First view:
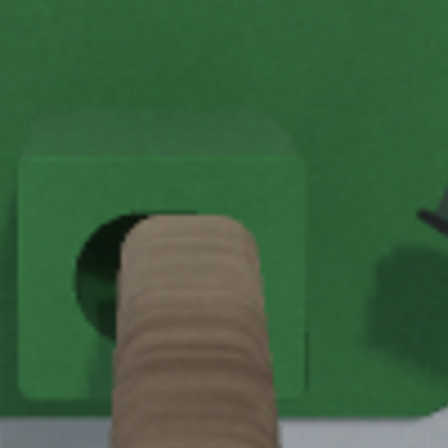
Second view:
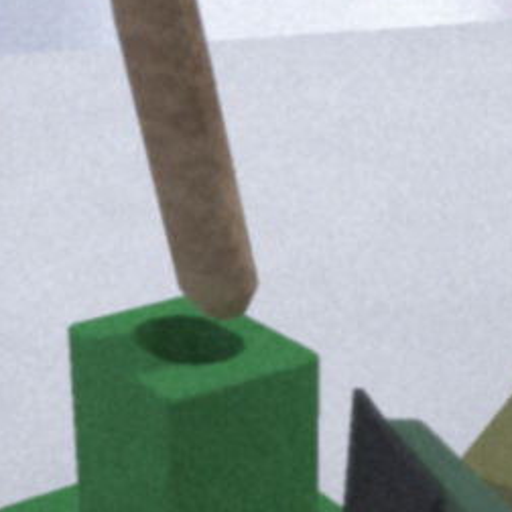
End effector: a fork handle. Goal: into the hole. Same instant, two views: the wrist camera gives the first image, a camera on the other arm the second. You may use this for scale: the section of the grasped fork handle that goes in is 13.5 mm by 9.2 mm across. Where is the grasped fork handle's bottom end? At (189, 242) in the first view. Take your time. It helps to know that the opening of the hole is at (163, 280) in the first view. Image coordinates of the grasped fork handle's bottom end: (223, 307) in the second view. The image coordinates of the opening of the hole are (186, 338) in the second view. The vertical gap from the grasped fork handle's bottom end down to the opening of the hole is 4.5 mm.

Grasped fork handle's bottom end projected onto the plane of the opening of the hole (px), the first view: (187, 233)
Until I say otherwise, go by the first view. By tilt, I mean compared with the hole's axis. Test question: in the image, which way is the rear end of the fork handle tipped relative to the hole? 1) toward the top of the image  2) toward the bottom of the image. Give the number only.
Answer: 2
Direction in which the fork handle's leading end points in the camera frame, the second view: [0.26, 0.92, 0.29]
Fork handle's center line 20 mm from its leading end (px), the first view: (191, 329)
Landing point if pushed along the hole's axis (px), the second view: (223, 336)
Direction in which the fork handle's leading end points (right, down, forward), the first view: [0.03, -0.29, 0.96]
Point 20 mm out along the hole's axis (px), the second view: (182, 208)
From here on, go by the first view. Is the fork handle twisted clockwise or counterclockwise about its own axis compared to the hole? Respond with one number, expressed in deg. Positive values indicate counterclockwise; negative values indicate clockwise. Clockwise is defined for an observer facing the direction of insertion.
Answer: 0
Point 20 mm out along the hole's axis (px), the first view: (170, 327)
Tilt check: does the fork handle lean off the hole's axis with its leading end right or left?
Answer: Right
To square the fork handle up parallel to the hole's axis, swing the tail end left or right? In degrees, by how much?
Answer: 2 deg right
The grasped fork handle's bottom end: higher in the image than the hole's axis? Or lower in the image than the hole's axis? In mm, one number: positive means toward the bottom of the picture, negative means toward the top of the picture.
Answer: -4.8
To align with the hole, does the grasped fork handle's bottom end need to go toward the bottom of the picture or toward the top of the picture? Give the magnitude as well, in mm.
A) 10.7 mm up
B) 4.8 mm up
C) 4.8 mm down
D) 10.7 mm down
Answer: C
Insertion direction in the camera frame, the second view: [0.07, 0.97, 0.25]
